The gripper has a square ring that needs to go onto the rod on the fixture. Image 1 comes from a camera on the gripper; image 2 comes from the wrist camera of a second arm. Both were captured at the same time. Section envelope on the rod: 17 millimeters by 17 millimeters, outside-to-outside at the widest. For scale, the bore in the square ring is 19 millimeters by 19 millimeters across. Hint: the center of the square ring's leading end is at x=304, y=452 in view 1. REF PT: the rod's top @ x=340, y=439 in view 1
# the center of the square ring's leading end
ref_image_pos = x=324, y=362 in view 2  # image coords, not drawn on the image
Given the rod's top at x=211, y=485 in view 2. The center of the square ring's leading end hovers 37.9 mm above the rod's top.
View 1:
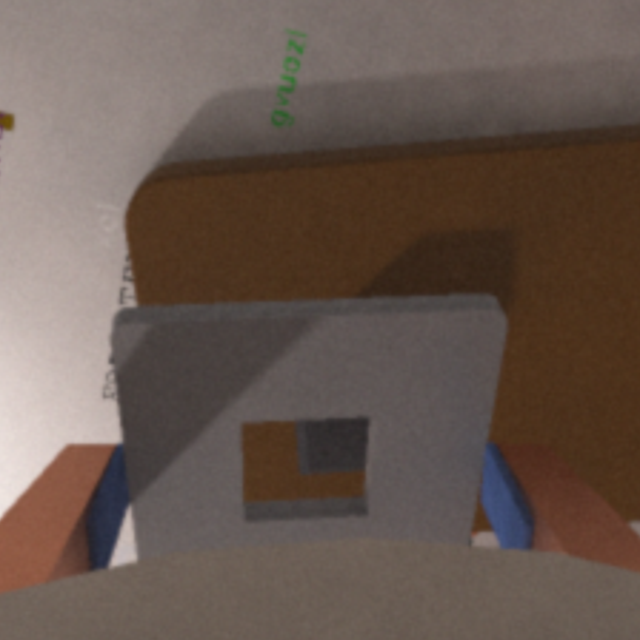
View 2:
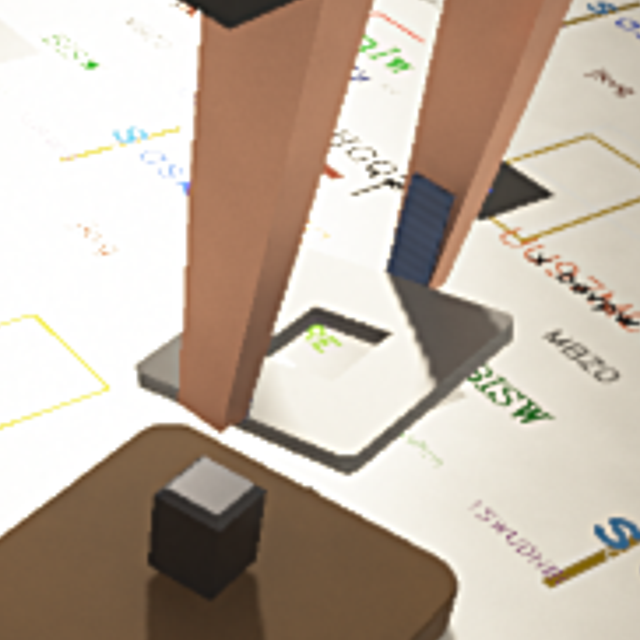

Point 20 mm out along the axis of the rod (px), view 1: x=346, y=491
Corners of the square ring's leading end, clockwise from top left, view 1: x=109, y=306, x=501, y=292, x=455, y=565, x=143, y=583
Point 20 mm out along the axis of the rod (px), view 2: x=219, y=410
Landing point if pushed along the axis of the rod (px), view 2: x=299, y=509
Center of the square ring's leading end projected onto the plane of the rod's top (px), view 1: x=301, y=354
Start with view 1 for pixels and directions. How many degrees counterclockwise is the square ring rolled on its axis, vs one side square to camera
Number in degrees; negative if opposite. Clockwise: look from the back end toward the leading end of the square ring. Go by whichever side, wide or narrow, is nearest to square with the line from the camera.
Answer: -8.3
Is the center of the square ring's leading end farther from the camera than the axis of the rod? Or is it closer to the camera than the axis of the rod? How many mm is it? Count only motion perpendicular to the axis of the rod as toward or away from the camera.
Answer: Closer, 18.1 mm
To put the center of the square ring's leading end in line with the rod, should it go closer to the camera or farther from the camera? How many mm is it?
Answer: Farther, 18.1 mm
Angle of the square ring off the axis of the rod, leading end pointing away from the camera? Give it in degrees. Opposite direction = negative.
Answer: -10.8
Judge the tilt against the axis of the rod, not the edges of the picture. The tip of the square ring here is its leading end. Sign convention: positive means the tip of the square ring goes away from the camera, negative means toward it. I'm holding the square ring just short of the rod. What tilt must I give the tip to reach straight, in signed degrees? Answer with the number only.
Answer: 10.8
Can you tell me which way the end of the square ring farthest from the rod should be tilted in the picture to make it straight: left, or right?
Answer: Left
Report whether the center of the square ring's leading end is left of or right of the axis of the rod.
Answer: Left
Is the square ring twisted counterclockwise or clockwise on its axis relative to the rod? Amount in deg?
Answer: Clockwise, 4.6°
